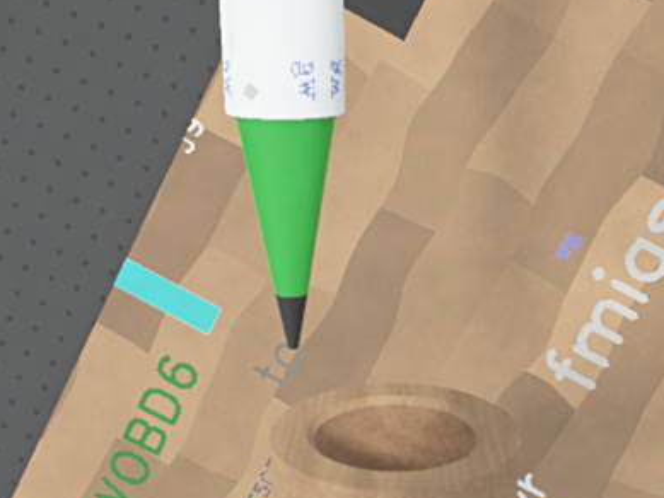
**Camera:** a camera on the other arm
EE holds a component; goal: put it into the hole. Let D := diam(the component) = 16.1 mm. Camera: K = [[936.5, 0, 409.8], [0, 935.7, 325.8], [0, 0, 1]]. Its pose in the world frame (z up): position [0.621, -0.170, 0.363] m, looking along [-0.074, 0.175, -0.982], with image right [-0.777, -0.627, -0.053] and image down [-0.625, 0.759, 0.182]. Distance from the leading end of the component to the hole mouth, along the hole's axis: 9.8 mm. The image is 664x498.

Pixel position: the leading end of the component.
(293, 347)
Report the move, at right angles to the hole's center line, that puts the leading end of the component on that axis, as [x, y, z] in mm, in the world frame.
[-13.0, -8.9, 6.7]
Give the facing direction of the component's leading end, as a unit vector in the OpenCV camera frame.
[-0.01, 0.95, 0.32]
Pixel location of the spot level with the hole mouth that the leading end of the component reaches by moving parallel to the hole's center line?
(295, 407)
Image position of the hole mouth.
(395, 430)
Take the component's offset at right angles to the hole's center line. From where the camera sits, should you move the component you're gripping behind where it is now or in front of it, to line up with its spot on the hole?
In front
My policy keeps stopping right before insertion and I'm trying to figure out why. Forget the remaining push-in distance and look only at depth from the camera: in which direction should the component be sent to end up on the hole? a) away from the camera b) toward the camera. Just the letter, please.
b
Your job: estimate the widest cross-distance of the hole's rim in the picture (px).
163 px
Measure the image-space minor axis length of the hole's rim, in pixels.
70 px
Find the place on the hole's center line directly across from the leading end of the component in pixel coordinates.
(395, 367)
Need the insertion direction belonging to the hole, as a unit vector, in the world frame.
[-0.61, 0.78, -0.14]
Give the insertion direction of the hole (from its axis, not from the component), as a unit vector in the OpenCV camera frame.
[-0.01, 0.95, 0.32]
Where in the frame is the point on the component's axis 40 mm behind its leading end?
(284, 68)
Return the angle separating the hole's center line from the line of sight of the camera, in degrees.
64.9°
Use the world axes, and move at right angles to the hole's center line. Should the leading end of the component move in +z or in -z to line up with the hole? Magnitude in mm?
+z, 7 mm
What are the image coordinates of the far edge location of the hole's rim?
(391, 398)
